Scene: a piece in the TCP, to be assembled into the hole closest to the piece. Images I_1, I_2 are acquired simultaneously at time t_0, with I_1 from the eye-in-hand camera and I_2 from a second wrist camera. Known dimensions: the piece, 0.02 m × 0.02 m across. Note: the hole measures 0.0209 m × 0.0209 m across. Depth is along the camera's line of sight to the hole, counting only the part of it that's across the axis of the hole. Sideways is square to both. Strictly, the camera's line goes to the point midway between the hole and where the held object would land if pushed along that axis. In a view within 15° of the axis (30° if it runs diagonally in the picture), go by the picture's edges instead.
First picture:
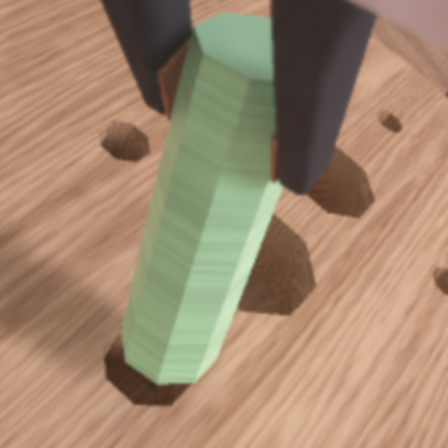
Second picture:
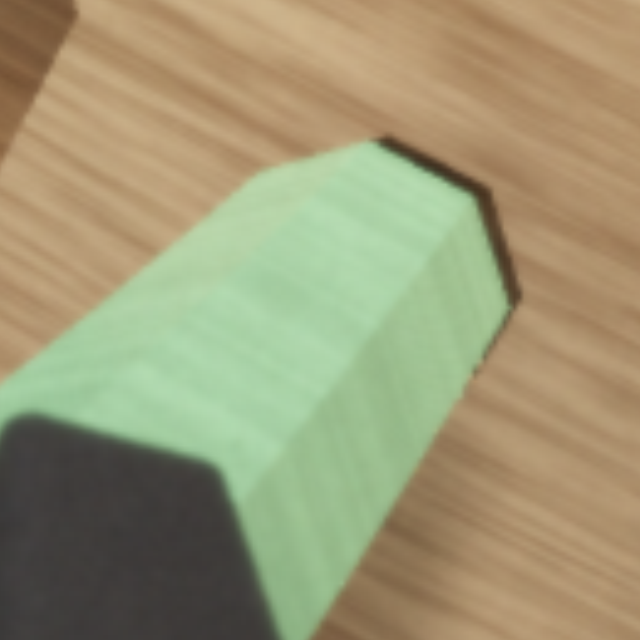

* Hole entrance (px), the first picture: (147, 363)
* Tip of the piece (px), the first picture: (168, 345)
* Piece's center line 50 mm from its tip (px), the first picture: (223, 167)
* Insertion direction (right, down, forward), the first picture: [-0.41, 0.50, 0.77]
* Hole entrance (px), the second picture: (374, 282)
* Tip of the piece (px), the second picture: (358, 287)
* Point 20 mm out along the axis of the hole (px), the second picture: (331, 325)
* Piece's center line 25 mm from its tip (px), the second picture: (240, 426)
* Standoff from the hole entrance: 10.6 mm
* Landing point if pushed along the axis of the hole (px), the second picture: (378, 267)
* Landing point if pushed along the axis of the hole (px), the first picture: (152, 366)

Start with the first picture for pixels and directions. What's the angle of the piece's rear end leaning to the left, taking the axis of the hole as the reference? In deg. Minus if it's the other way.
13

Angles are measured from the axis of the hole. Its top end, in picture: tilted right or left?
left

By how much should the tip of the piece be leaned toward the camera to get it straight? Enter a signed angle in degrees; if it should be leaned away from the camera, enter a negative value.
-3°

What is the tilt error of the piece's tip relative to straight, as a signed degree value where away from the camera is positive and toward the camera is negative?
-3°

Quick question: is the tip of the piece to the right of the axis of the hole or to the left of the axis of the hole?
Right

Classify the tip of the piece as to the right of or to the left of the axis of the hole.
Right

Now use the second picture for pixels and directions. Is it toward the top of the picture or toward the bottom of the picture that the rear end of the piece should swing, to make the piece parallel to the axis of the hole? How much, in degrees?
Up, 11 degrees

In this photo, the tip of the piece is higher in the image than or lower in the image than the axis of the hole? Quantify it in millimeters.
Higher, 1.1 mm
